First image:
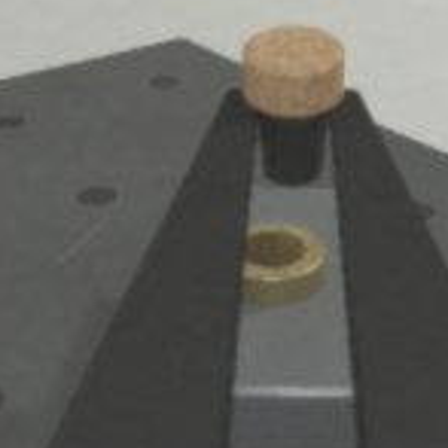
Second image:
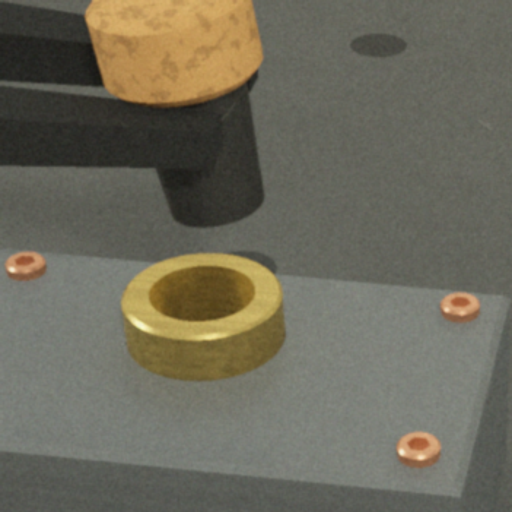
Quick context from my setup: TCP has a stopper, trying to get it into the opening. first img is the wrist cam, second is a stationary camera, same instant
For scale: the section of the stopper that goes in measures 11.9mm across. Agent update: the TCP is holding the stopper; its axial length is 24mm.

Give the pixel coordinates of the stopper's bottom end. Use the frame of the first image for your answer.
[292, 169]

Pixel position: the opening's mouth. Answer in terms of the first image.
[272, 248]

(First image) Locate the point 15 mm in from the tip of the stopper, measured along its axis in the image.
[293, 95]

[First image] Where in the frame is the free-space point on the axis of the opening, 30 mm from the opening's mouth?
[270, 94]

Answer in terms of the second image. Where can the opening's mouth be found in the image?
[202, 292]

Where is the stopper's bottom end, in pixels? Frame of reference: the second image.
[217, 204]

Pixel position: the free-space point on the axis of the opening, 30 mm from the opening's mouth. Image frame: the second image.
[177, 52]

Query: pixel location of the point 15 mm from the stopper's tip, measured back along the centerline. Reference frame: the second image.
[186, 77]

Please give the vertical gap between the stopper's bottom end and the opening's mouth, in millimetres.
14.1 mm

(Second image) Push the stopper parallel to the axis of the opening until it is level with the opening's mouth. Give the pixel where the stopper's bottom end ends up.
[227, 312]

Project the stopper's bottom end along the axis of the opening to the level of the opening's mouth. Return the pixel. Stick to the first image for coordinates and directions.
[292, 237]

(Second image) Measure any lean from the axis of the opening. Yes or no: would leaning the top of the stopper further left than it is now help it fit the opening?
no

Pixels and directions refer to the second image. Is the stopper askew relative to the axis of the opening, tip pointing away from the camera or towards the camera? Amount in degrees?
towards, 2°

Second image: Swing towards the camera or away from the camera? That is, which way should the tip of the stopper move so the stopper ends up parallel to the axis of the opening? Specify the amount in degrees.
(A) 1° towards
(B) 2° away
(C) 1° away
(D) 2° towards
B

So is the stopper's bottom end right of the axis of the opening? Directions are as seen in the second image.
yes

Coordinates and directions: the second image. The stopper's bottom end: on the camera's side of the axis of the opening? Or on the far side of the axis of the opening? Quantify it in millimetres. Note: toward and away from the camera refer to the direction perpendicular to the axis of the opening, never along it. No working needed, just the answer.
camera's side, 4.6 mm

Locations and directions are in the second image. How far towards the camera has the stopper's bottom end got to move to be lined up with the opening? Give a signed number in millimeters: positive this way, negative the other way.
-4.6
